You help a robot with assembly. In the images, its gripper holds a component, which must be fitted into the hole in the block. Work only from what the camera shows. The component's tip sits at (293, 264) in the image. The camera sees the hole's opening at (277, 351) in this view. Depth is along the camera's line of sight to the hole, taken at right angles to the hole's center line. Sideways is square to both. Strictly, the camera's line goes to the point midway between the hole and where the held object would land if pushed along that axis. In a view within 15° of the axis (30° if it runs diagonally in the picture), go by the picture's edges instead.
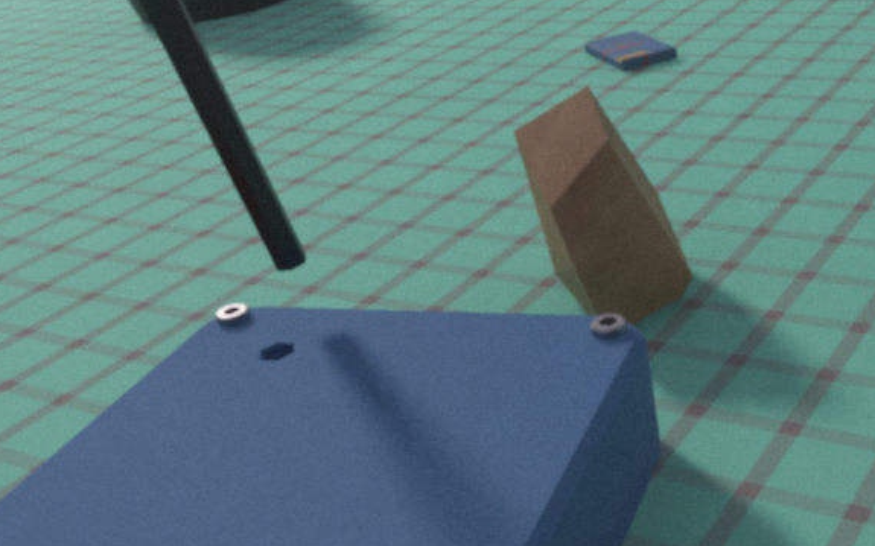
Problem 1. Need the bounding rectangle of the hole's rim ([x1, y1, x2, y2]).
[260, 343, 293, 359]
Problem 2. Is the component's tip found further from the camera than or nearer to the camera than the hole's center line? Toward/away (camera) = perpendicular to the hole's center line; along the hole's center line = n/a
Further
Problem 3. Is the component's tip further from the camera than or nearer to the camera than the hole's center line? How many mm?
10.5 mm further
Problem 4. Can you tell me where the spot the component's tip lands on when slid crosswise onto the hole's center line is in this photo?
(260, 304)
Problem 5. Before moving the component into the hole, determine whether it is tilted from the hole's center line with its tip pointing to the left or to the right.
Right
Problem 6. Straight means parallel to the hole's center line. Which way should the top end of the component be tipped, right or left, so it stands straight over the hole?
It should be tipped right.
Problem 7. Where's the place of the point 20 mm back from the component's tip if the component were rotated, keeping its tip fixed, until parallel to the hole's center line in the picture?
(247, 128)
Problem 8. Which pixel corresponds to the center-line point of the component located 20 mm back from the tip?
(227, 132)
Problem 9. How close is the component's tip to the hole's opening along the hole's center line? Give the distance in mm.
7.3 mm
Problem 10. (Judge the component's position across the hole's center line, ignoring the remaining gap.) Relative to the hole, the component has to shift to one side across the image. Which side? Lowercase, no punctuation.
left
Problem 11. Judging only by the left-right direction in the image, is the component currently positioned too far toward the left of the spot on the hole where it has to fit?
No
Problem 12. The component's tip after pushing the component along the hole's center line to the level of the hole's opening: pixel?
(308, 309)
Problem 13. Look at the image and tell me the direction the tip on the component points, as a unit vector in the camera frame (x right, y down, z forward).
[0.25, 0.79, 0.56]
